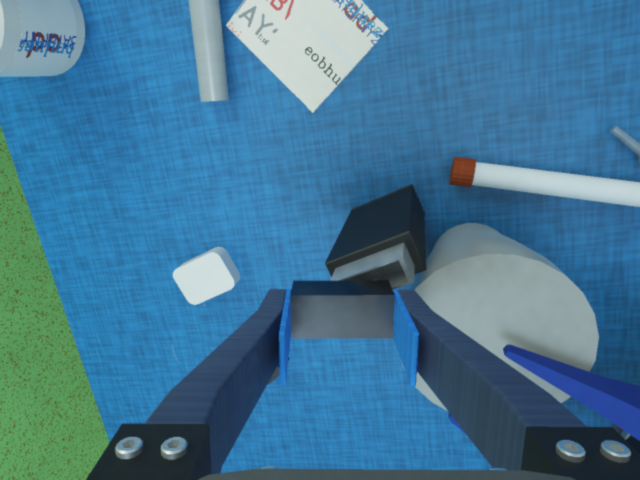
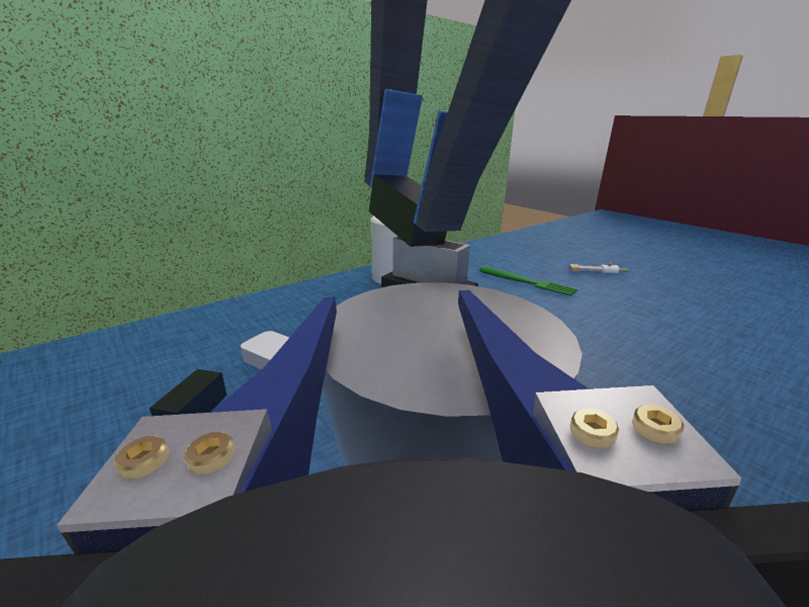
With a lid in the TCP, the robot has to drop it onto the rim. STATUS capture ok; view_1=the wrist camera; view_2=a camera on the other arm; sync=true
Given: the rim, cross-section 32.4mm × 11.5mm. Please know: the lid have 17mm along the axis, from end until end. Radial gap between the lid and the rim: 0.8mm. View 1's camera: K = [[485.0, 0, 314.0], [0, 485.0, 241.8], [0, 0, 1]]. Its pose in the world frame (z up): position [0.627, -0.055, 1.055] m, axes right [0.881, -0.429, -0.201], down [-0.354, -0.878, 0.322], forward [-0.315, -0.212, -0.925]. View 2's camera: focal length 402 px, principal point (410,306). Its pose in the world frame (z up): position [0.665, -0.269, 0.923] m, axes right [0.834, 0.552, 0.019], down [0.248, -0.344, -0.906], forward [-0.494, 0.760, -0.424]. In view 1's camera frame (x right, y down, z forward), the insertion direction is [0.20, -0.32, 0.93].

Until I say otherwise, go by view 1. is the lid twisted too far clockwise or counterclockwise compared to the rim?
clockwise

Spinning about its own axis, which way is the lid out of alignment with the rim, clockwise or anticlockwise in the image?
It's out clockwise.
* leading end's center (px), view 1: (340,300)
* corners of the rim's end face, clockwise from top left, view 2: (392,238), (407,232), (470,245), (457,251)

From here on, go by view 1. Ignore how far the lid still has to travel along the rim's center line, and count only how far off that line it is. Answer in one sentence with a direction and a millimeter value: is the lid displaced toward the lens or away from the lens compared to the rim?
It is displaced 9.2 mm away from the lens.

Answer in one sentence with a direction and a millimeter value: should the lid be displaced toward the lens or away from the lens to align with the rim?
It should be displaced 9.2 mm toward the lens.

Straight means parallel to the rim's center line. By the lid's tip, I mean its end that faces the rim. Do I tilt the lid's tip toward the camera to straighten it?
Yes.

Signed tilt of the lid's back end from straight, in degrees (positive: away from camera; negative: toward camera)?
-8°
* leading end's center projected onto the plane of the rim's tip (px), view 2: (404,237)
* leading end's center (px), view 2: (404,227)
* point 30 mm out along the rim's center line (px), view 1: (362,317)

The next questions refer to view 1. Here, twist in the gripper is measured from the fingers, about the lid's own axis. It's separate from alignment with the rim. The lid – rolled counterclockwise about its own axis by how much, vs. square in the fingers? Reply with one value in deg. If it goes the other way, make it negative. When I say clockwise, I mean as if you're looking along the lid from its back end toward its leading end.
1
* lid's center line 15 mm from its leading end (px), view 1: (342,314)
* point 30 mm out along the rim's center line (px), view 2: (433,169)
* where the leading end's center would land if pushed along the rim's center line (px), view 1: (342,295)
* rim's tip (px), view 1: (370,283)
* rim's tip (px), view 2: (430,241)
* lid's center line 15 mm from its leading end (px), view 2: (410,194)

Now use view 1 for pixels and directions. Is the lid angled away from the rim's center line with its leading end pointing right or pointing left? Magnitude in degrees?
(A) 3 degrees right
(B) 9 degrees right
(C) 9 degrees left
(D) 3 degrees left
C

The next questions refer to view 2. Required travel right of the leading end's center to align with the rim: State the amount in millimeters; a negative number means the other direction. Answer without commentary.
11.7
